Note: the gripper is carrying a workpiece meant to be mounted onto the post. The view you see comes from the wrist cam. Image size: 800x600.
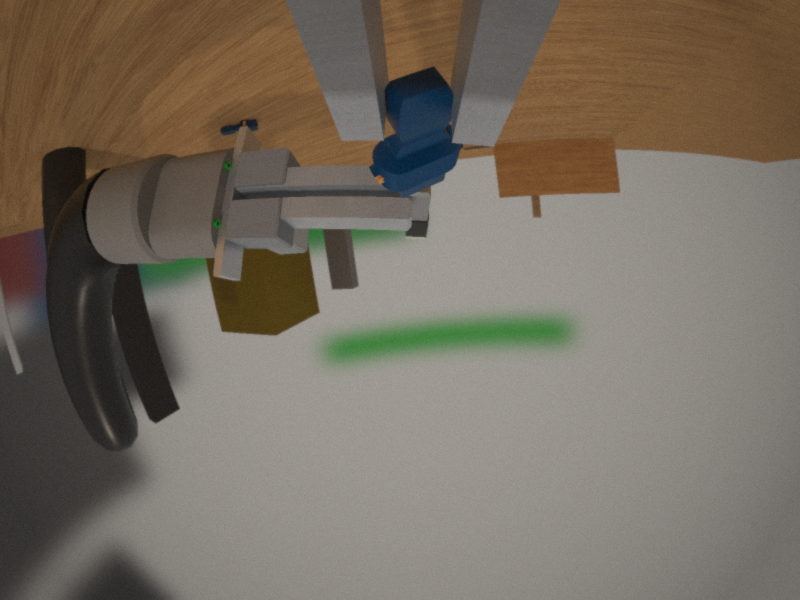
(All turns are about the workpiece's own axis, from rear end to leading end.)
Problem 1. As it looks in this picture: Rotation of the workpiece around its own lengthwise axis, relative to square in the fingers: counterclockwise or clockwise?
Counterclockwise

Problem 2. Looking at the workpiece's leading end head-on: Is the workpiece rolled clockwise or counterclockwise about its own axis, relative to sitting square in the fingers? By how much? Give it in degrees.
29 degrees clockwise
